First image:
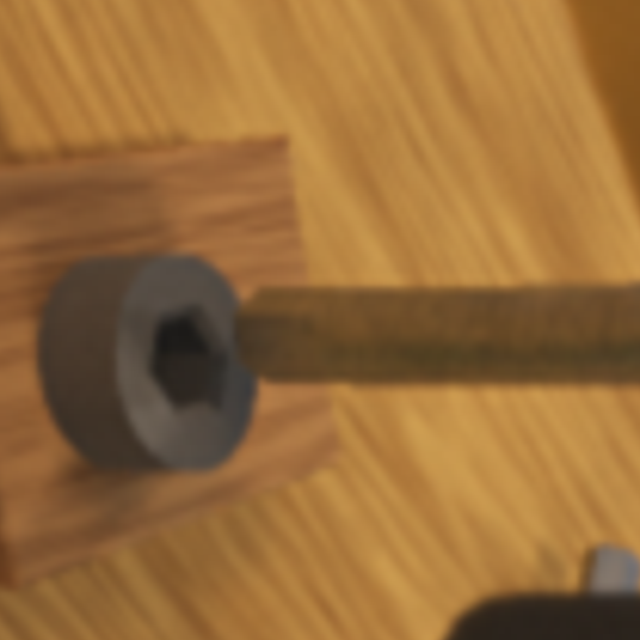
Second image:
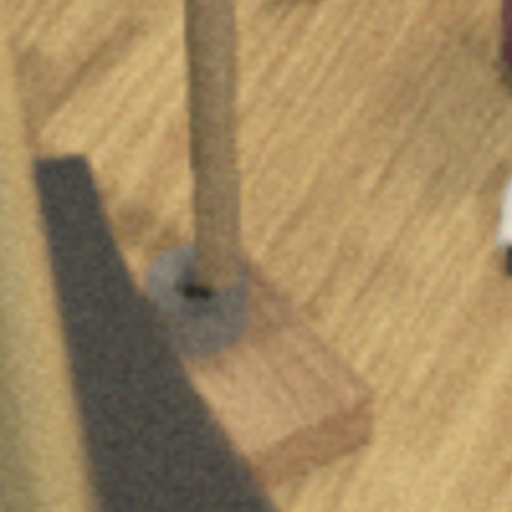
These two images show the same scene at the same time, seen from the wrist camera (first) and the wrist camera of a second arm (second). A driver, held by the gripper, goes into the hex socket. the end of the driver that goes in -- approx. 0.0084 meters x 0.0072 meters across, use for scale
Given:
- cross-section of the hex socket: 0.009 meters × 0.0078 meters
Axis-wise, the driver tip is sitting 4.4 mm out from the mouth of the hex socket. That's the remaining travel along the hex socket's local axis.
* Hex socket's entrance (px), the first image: [189, 362]
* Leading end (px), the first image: [257, 335]
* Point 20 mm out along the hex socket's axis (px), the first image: [365, 359]
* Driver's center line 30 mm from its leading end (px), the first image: [538, 336]
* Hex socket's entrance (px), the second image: [197, 281]
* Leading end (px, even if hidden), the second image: [218, 277]
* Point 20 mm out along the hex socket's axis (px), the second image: [196, 202]
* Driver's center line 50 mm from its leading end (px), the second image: [211, 65]
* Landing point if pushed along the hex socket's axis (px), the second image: [218, 294]
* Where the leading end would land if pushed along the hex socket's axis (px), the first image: [220, 336]
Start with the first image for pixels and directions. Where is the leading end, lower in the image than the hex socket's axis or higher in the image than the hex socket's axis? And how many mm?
Higher, 2 mm
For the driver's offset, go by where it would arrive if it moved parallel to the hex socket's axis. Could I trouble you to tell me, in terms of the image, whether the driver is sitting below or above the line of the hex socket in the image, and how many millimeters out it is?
Above, 2 mm
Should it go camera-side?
Yes.
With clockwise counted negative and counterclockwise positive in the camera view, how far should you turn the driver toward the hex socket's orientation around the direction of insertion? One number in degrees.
-23°
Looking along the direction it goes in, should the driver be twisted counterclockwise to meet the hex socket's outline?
No.
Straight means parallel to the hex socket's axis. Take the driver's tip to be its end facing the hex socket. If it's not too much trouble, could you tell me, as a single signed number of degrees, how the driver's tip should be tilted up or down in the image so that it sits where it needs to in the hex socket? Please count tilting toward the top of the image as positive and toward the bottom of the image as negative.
-2°
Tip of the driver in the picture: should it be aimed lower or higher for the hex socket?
lower
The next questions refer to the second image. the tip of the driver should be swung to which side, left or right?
left
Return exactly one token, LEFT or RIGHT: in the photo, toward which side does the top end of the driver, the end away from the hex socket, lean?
LEFT
